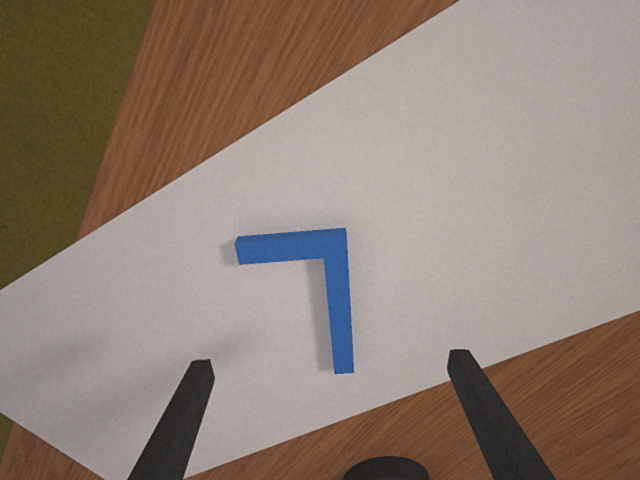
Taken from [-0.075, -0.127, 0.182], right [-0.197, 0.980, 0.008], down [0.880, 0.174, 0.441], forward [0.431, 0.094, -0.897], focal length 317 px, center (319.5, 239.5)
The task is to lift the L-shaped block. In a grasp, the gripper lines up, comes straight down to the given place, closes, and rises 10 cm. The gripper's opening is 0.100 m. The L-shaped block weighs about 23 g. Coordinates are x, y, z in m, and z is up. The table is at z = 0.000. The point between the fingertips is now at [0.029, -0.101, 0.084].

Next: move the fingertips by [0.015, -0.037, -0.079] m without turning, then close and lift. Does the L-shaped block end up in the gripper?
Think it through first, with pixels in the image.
Open fingertips: [189, 280] and [341, 274]
Their height above the table: 0.005 m
Way in: a finger hits the L-shaped block at [341, 270].
Answer: No.

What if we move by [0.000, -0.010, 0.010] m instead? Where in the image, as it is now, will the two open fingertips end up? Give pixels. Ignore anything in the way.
[180, 385] and [434, 375]

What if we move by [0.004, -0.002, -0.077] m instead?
[244, 276] and [398, 269]

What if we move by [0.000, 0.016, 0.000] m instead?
[250, 373] and [483, 364]

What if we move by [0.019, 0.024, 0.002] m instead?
[263, 408] and [485, 399]
